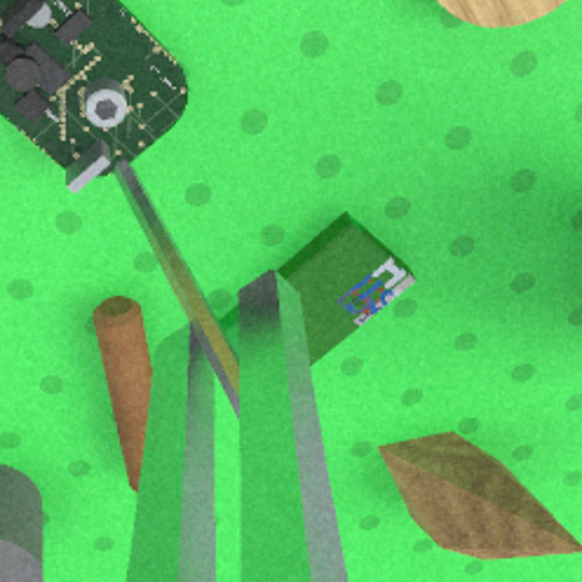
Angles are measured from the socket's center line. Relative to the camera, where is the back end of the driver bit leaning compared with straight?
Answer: Toward the camera

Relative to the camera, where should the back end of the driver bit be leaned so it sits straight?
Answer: Away from the camera

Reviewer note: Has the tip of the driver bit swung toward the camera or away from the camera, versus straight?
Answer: The tip has swung 2° away from the camera.

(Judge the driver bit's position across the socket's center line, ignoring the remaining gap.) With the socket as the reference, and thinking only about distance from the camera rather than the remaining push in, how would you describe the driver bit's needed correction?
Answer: Closer to the camera

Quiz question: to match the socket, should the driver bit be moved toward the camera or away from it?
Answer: Toward it

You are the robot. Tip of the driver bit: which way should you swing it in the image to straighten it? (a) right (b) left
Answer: a

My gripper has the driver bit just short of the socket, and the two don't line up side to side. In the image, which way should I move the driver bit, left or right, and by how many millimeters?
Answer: Left, 1.6 mm

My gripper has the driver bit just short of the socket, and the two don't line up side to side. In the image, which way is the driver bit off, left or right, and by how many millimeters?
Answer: Right, 1.6 mm
